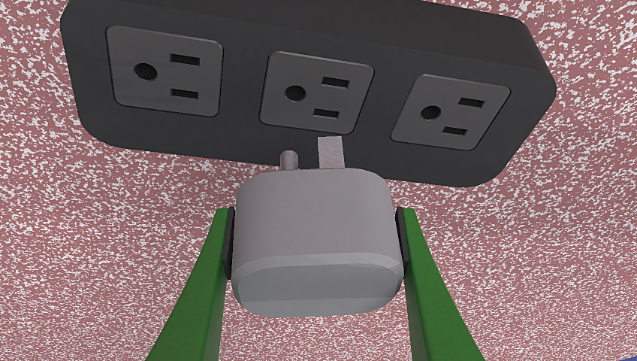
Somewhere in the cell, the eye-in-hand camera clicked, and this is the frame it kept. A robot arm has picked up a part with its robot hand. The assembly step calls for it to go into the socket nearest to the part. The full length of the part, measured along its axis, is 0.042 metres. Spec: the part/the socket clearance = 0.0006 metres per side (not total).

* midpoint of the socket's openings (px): (314, 96)
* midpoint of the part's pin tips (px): (310, 154)
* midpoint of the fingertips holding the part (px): (315, 217)
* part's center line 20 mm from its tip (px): (313, 213)
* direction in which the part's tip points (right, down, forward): [-0.05, -0.78, 0.62]
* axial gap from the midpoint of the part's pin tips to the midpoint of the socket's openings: 23.7 mm
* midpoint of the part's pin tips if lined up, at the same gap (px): (316, 153)
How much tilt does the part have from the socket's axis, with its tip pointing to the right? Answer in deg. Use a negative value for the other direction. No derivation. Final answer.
-1
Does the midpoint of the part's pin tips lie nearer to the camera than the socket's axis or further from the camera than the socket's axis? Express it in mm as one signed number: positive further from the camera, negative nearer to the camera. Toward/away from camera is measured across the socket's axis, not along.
0.0
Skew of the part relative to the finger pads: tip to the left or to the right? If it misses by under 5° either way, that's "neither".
neither
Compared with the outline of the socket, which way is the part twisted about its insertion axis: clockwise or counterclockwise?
It's twisted counterclockwise.
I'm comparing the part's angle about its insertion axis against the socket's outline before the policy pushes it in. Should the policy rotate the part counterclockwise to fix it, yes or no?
No.
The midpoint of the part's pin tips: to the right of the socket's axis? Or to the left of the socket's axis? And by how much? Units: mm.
left, 1.6 mm
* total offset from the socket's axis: 1.6 mm
